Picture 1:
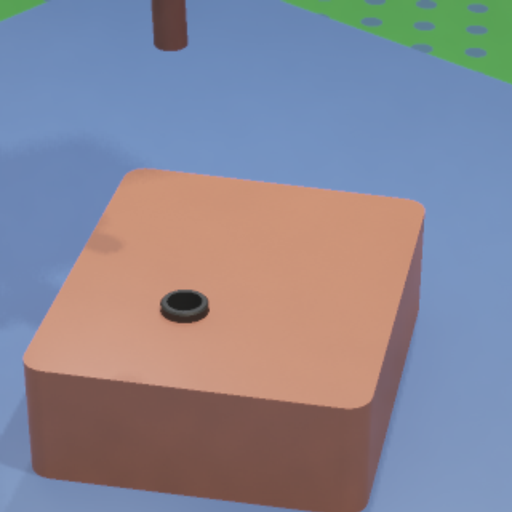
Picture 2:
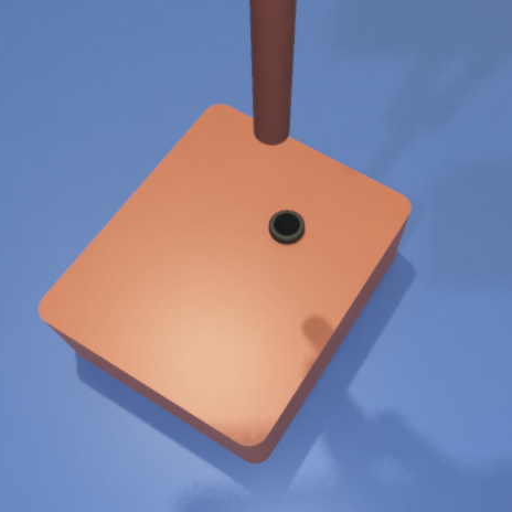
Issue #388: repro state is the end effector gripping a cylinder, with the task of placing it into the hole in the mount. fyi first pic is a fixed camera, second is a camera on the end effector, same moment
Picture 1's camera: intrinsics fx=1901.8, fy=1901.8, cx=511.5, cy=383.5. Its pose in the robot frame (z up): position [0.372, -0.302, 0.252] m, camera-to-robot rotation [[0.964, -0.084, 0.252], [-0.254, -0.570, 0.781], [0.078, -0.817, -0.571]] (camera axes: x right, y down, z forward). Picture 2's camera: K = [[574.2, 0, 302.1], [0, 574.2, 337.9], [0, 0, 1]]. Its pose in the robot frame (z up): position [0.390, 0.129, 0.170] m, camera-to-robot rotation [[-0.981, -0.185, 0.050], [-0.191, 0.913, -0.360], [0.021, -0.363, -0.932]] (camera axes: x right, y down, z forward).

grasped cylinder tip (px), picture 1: [171, 43]
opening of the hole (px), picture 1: [184, 301]
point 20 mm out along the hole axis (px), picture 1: [182, 219]
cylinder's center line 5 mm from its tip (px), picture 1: [169, 21]
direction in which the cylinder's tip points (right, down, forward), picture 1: [-0.05, 0.81, 0.59]
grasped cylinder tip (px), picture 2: [271, 130]
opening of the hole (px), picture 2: [286, 224]
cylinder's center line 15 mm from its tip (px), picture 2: [272, 67]
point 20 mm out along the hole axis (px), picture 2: [286, 180]
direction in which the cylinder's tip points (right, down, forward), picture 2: [-0.06, 0.36, 0.93]
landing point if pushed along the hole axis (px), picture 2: [277, 266]
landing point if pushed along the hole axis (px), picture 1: [176, 267]
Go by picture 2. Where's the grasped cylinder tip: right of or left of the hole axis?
left
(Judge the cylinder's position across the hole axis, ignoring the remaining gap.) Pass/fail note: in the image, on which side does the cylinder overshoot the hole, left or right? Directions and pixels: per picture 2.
Left
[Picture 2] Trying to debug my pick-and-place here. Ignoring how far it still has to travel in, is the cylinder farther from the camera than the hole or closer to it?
Closer
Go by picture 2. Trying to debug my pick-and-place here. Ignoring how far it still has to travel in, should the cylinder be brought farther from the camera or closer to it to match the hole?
Farther
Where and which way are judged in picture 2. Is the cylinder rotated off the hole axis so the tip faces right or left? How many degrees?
2° left
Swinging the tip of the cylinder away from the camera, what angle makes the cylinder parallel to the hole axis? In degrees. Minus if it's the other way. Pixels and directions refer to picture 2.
0
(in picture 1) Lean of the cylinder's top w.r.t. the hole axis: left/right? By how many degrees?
2° left
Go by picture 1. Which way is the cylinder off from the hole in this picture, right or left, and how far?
Left, 1 mm
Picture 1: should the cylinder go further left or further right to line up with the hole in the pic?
further right
